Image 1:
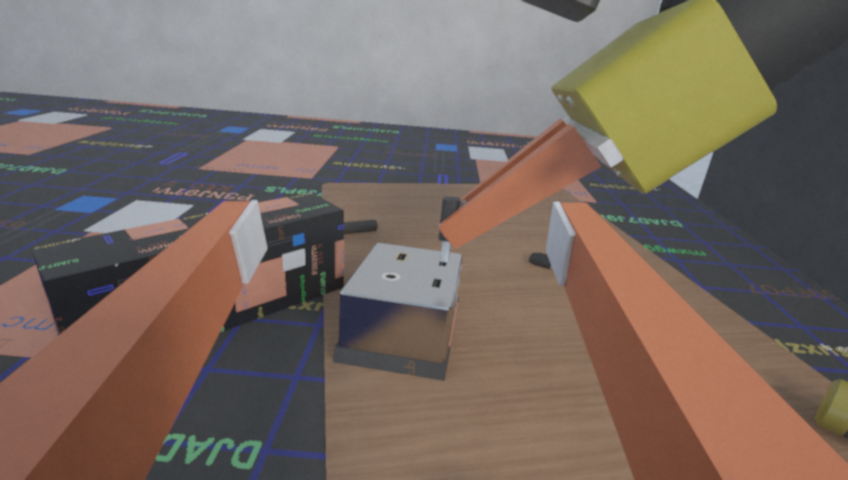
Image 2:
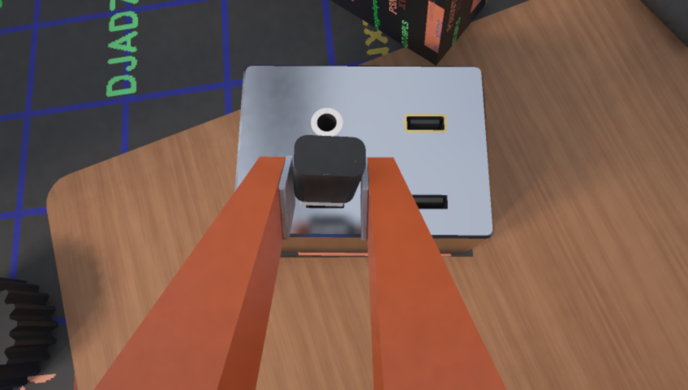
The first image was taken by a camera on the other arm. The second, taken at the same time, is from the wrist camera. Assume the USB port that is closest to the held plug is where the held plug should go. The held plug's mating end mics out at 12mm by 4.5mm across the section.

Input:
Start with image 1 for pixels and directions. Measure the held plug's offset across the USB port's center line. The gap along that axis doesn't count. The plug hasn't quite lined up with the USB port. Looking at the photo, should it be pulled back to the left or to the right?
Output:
It should be pulled back to the left.
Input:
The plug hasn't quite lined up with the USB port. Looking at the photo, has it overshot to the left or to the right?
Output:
It has overshot to the right.
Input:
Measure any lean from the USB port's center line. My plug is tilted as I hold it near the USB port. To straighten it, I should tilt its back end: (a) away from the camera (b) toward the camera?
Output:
b
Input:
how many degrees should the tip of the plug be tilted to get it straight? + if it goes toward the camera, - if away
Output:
-6°
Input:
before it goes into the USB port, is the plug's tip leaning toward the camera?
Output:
yes
